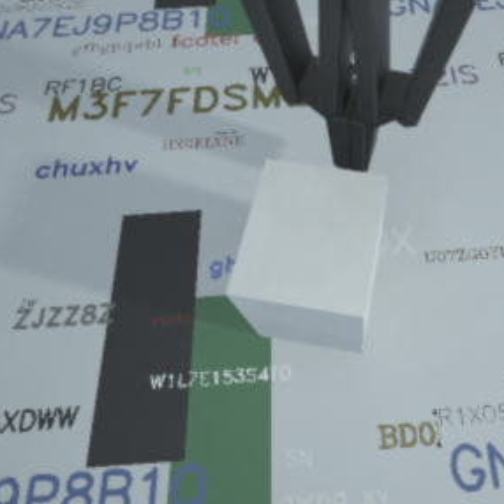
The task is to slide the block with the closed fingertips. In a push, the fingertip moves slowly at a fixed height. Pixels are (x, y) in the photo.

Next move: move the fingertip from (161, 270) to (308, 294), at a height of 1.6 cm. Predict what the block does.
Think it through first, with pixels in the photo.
In the photo, it goes mostly right.
The center of mass is at (317, 263). Projected to the push's height, it's at (319, 274).
The push's line passes below the center of mass.
Pushing right, below the center of mass, turns it counterclockwise.
Answer: It slides, and turns counterclockwise by about 20° (seen from above).
